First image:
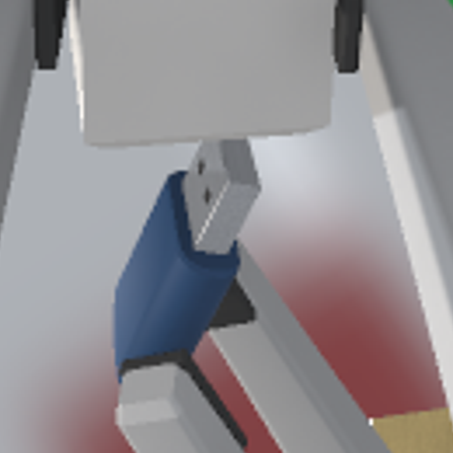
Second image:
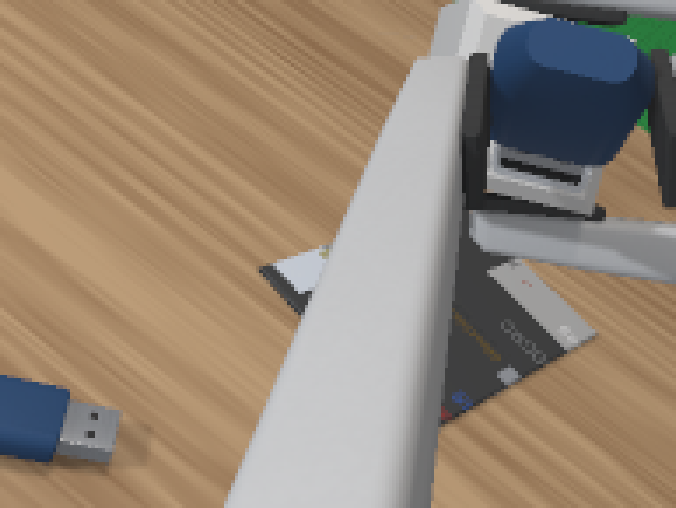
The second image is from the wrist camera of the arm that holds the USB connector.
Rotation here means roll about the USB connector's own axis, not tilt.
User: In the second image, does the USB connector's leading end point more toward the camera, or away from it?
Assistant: away
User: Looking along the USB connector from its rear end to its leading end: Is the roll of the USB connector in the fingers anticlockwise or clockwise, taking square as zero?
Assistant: clockwise
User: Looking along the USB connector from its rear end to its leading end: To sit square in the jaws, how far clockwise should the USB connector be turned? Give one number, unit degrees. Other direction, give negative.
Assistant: -13
